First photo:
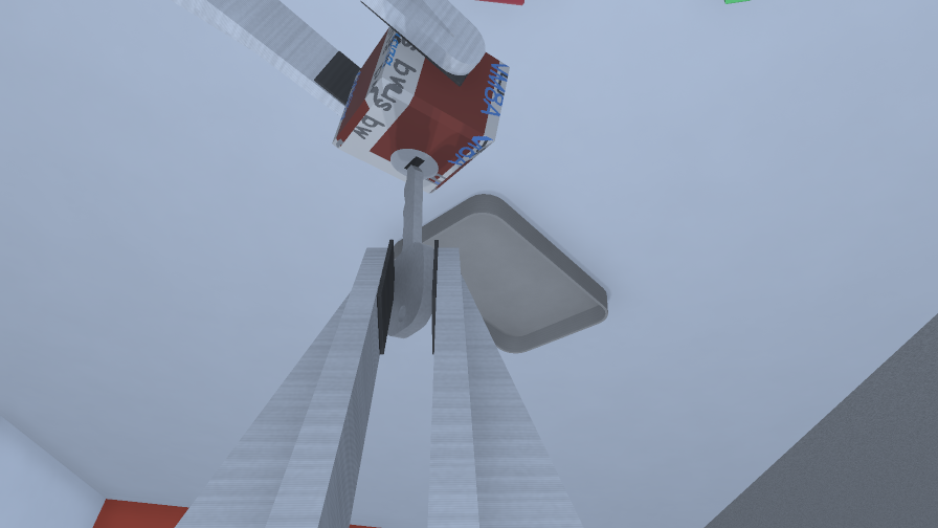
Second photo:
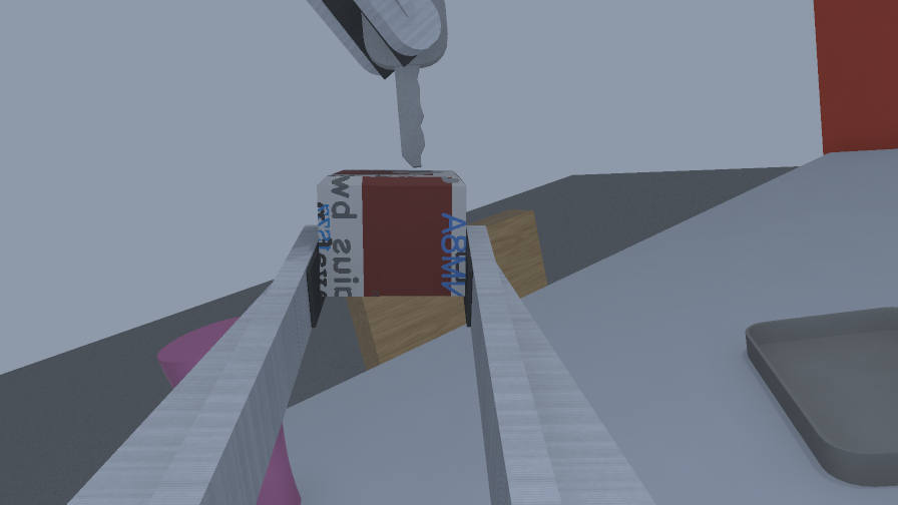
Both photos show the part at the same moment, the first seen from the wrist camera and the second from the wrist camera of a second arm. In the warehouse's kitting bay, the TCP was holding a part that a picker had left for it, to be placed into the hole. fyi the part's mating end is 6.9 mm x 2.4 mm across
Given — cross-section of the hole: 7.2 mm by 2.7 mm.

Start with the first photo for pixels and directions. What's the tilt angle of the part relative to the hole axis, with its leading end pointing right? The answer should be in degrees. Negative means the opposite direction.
-11
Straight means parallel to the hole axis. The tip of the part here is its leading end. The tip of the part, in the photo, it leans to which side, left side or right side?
left
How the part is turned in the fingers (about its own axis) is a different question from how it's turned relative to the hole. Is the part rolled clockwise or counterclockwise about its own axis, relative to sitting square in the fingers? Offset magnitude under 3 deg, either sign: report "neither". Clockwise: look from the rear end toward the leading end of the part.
Clockwise
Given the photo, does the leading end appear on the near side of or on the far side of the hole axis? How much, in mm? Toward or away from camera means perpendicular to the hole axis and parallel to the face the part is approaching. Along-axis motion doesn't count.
Near side, 0.1 mm
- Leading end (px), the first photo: [413, 168]
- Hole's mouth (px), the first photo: [414, 164]
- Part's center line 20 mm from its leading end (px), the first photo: [411, 235]
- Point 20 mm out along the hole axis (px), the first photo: [396, 229]
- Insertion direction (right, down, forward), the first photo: [0.18, -0.87, 0.45]
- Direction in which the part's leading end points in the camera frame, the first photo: [-0.01, -0.90, 0.44]
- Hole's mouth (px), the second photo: [417, 172]
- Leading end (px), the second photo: [417, 166]
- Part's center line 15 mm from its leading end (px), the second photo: [411, 106]
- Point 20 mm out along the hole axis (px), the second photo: [417, 88]
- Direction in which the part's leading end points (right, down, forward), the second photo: [0.08, 1.00, 0.02]
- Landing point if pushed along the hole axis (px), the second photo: [417, 172]
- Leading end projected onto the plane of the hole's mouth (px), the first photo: [414, 164]
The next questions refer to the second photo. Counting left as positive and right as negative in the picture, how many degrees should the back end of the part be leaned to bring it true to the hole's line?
-5°
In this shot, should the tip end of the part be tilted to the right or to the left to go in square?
It should be tilted to the left.
